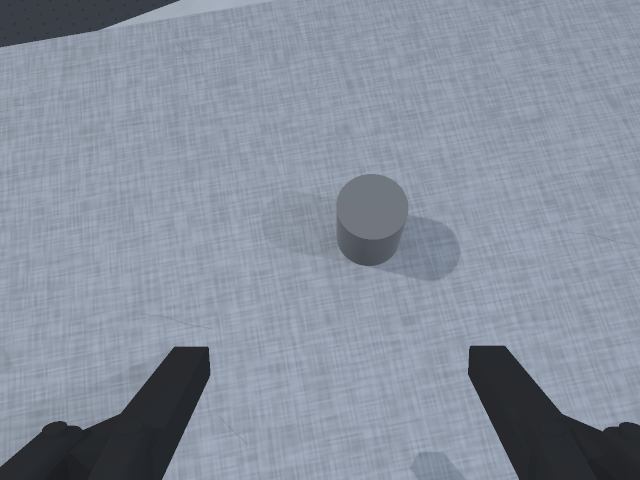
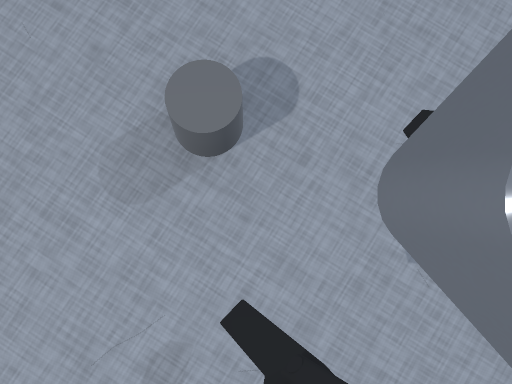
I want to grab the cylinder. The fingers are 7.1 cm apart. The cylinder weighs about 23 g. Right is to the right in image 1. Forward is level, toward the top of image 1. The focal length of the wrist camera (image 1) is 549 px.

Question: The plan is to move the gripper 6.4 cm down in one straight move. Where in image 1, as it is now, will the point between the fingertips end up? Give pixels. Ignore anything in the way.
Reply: (338, 386)

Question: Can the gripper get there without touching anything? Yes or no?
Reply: Yes

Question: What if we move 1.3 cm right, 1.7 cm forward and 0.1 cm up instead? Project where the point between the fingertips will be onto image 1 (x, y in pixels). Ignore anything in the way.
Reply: (383, 300)

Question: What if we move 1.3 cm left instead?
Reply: (292, 361)
